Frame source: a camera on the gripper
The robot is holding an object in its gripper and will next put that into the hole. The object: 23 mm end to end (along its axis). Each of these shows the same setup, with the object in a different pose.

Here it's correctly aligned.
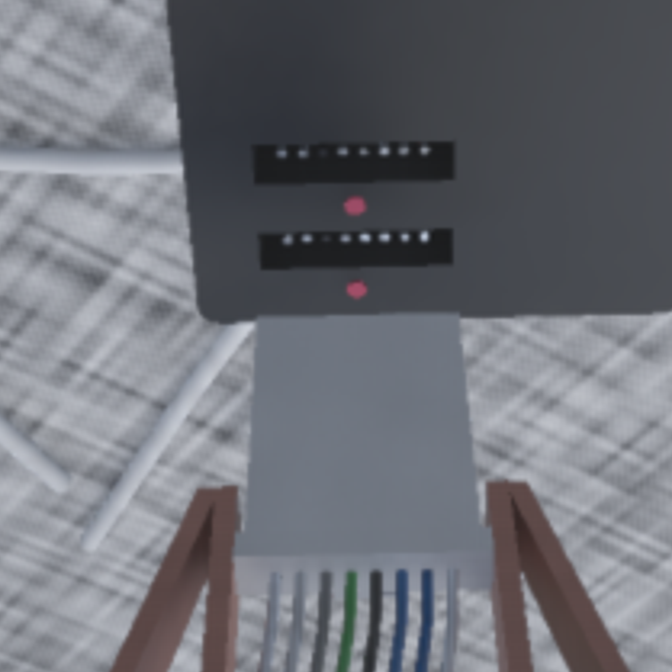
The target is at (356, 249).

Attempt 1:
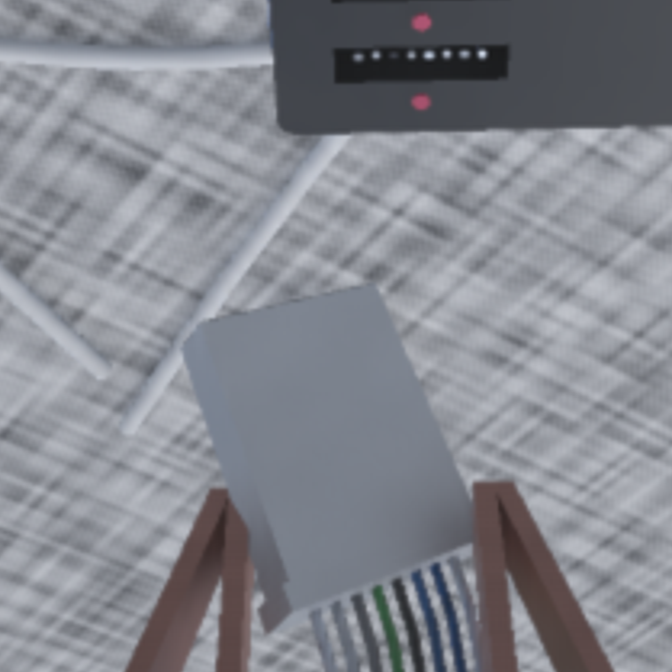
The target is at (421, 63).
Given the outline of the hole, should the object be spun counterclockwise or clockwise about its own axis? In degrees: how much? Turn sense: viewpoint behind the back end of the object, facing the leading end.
Counterclockwise, 25°
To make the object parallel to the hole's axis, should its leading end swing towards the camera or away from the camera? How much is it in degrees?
Away, 20°
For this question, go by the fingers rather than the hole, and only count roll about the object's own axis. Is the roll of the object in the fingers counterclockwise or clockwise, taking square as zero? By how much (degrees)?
Clockwise, 29°
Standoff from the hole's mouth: 0.033 m

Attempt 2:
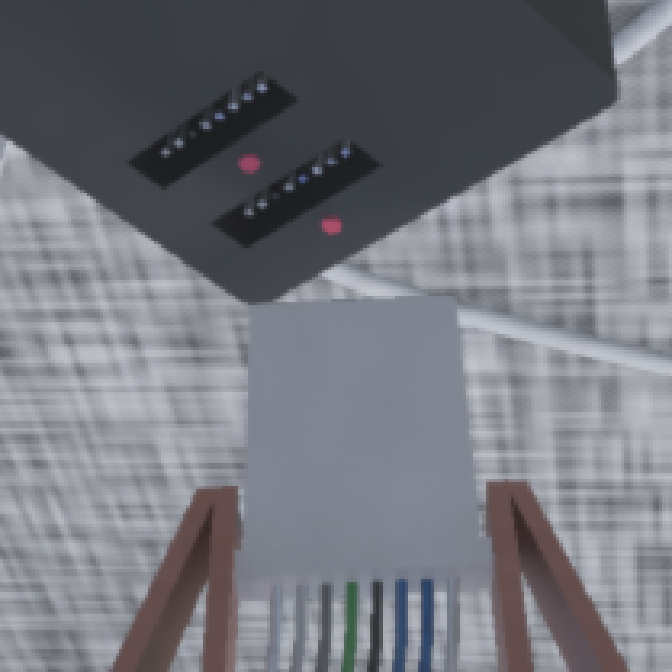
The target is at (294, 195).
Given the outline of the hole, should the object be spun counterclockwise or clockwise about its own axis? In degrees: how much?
Counterclockwise, 42°
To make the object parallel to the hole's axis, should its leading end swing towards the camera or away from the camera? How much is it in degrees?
Away, 6°
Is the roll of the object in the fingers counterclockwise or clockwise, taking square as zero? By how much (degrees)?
Counterclockwise, 1°
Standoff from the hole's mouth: 0.012 m

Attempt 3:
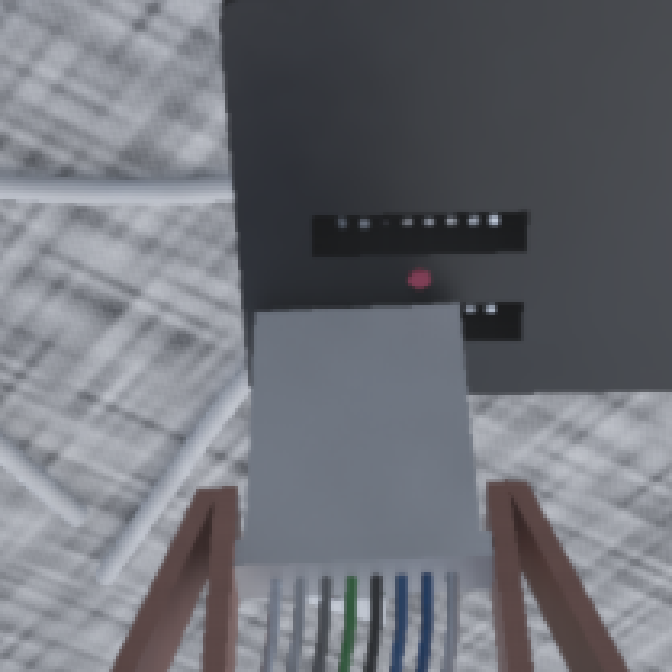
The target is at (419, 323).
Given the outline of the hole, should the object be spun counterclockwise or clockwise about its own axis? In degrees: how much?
Clockwise, 2°
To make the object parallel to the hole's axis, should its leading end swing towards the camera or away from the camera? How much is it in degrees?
Away, 4°
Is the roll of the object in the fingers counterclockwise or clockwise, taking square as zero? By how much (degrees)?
Counterclockwise, 2°
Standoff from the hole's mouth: 0.000 m

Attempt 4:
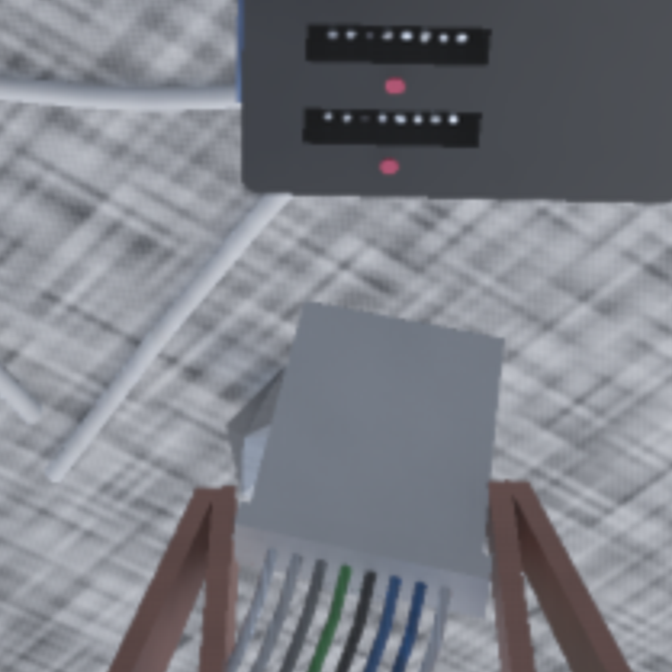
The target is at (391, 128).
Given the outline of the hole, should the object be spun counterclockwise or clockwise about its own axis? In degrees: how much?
0°
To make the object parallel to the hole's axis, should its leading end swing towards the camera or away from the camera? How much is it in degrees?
Towards, 1°
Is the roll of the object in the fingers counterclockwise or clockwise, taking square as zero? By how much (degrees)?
Clockwise, 4°
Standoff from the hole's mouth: 0.025 m

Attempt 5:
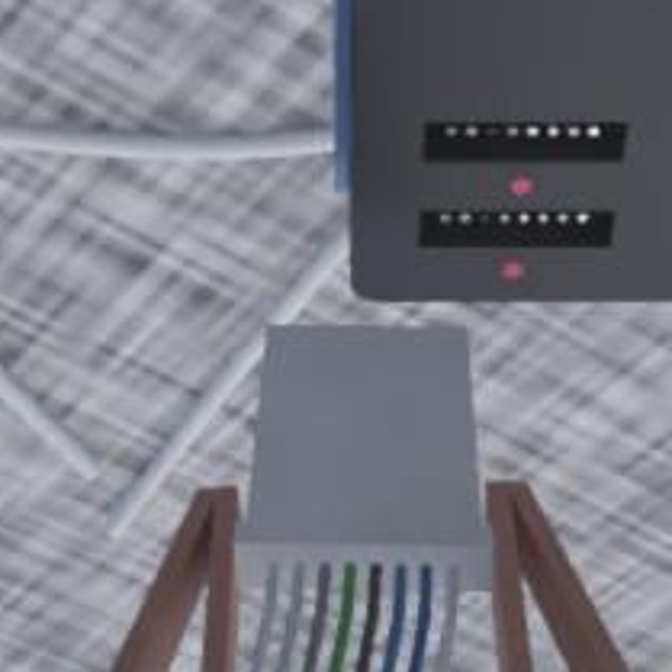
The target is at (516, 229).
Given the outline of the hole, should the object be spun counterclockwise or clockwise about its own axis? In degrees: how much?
Clockwise, 2°
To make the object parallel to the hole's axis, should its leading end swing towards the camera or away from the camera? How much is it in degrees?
Towards, 6°
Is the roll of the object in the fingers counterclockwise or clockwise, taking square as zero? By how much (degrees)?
0°
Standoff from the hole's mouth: 0.010 m

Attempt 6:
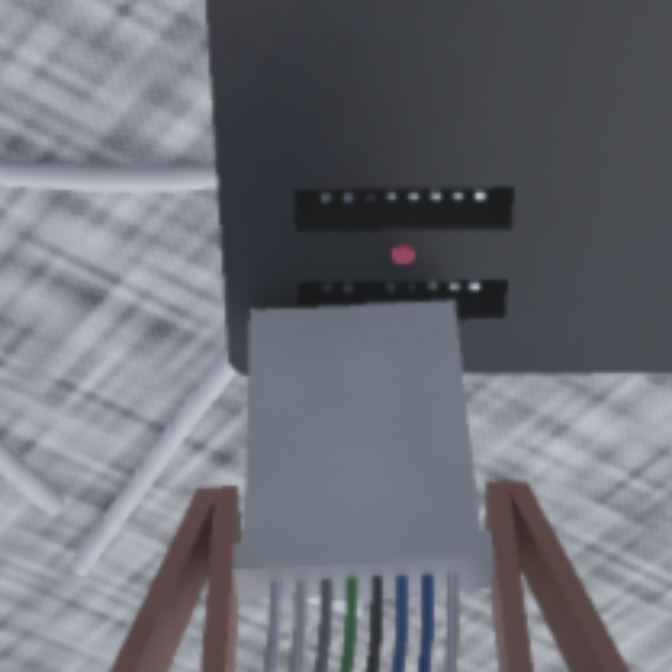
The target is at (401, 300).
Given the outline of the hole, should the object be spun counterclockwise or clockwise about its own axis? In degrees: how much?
Clockwise, 2°
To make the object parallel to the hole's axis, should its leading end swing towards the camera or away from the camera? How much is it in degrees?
Away, 6°
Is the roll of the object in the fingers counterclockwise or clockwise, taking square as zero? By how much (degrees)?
Counterclockwise, 1°
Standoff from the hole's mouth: 0.001 m

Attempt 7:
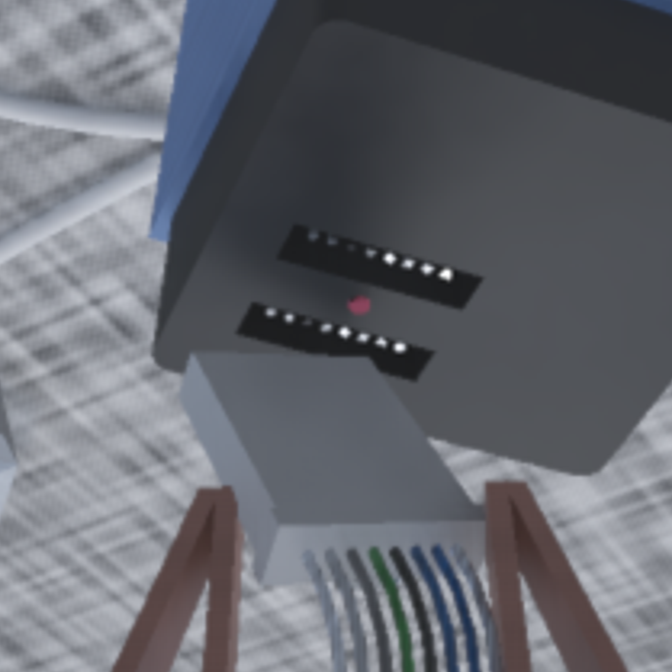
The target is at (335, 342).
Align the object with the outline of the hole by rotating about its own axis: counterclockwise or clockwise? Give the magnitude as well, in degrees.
Counterclockwise, 1°
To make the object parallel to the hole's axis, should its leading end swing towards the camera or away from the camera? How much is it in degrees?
Towards, 17°
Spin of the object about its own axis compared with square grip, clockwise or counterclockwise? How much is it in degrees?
Clockwise, 21°
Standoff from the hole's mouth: 0.006 m
